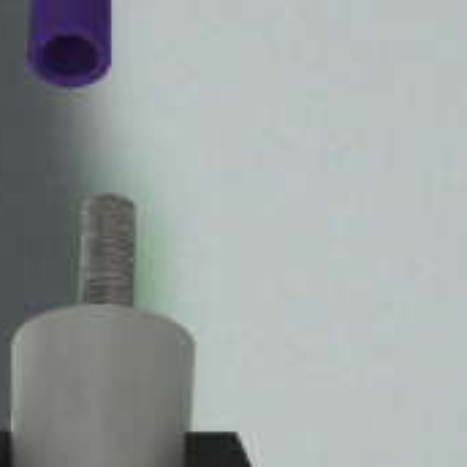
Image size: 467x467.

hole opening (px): (69, 60)
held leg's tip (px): (109, 207)
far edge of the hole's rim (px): (69, 80)
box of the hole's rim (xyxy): [39, 38, 98, 80]
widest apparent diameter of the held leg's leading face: 52 px
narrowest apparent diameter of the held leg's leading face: 30 px
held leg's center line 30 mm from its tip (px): (102, 392)
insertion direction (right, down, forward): [-0.02, -0.85, 0.53]
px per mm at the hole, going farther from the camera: 4.5
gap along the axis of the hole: 28.2 mm
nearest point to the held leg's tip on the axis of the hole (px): (66, 201)
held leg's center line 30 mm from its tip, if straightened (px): (110, 387)
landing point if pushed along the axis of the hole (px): (109, 65)

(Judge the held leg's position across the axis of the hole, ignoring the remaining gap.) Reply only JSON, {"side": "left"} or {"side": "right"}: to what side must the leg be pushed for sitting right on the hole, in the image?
{"side": "left"}

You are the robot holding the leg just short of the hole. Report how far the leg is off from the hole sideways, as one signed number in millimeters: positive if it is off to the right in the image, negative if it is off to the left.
+6.3 mm

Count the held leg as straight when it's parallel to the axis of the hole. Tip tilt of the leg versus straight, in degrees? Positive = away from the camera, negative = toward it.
-3°

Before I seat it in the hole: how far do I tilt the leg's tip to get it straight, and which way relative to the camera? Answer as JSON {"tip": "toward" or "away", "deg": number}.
{"tip": "away", "deg": 3}
